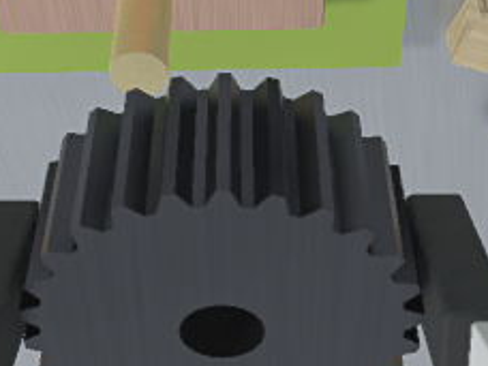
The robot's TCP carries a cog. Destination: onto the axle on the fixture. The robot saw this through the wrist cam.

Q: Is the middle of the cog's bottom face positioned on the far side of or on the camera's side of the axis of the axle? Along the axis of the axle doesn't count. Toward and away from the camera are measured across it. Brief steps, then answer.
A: Leading end at (223, 212), axle at (138, 74)
Gap along the axis ≈ 33.2 mm
Pushed straight on, it lands at (224, 64)
Its miss has a component of 14.3 px towards the camera
Scale that way ≈ 4.36 px/mm
Offset = 14.3 / 4.36 = 3.3 mm
Answer: camera's side
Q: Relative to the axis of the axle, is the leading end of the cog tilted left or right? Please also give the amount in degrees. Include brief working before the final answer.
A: Leading end at (223, 212)
20 mm back along its center line: (222, 322)
If it were straight, that would be at (223, 326)
The difference has a component of 1.4 px left
At about 7.44 px/mm, that's 1.4 / 7.44 = 0.2 mm
Its tail end leans asin(0.2 / 20) = 1° that way, so its leading end points right
Answer: right, 1°
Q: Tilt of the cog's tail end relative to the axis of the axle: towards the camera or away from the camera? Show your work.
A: Leading end at (223, 212)
20 mm back along its center line: (222, 322)
If it were straight, that would be at (223, 326)
The difference has a component of 3.8 px towards the camera
At about 4.33 px/mm, that's 3.8 / 4.33 = 0.9 mm
Its tail end leans asin(0.9 / 20) = 3° that way, so its leading end points away from the camera
Answer: towards
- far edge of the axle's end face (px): (138, 96)
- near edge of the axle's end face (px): (139, 52)
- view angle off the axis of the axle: 42°
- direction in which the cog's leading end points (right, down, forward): [0.00, -0.66, 0.75]
